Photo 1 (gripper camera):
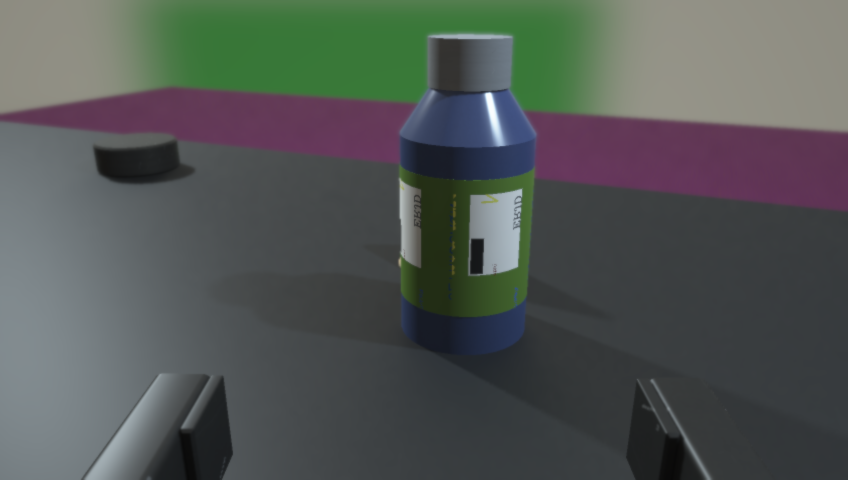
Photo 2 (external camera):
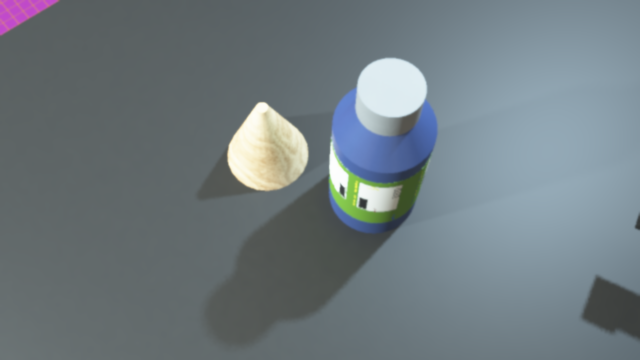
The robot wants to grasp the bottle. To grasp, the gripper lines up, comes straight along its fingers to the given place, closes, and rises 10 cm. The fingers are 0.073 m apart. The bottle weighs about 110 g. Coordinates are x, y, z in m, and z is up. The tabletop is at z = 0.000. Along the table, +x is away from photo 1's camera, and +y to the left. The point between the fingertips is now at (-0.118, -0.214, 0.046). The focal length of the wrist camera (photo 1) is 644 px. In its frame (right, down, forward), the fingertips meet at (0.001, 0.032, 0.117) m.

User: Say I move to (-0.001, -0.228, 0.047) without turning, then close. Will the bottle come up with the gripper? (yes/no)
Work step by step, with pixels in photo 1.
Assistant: Open fingertips: (362, 211) and (570, 213)
Their height above the table: 0.047 m
Way in: clear.
The fingers overlap it by 0.018 m from their tips.
Width at the pads: 0.044 m
Once gripped, the pads press on it about 15° from head-on.
Weight: about 110 g
Center of mass: (465, 210)
The pads can hold that.
Answer: yes
